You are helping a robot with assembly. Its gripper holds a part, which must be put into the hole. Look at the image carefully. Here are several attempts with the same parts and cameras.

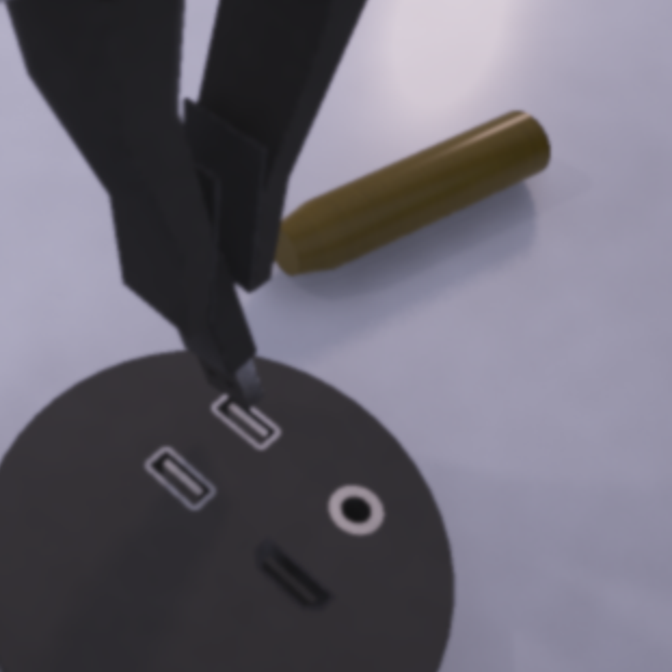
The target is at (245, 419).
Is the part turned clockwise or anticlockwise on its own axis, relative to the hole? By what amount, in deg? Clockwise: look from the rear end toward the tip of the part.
2 deg clockwise

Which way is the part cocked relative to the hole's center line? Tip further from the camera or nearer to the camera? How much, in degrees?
4 deg nearer

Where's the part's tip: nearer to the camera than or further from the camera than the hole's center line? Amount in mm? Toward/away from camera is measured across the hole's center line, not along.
1.2 mm further

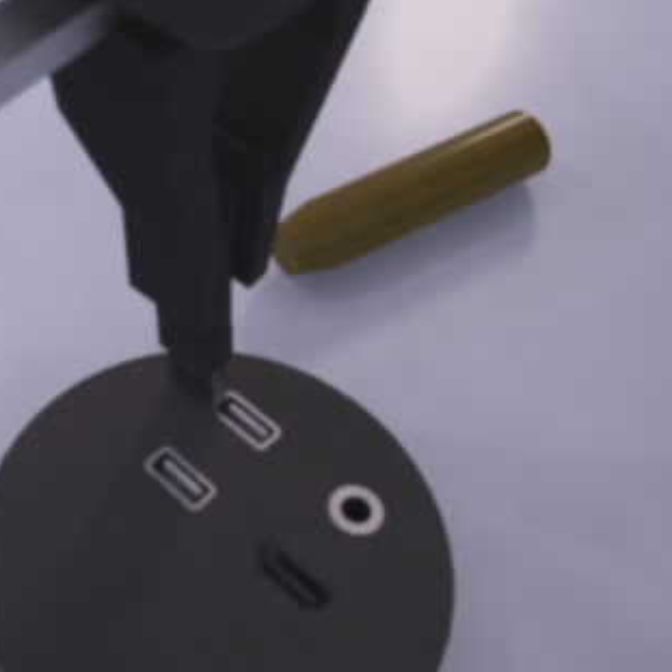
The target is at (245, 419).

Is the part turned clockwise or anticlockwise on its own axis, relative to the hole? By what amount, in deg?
4 deg anticlockwise

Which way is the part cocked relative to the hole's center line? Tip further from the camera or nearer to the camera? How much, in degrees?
7 deg nearer

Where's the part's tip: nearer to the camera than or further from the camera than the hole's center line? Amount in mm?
5.3 mm further

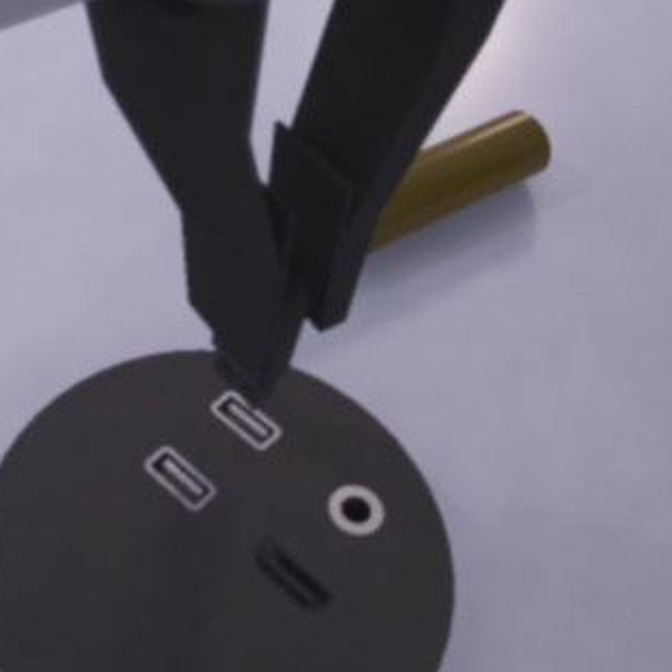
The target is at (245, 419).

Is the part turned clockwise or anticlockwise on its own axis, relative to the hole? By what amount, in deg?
4 deg clockwise

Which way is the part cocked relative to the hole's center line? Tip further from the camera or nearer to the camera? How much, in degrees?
9 deg further

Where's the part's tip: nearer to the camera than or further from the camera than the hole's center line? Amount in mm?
1.6 mm further
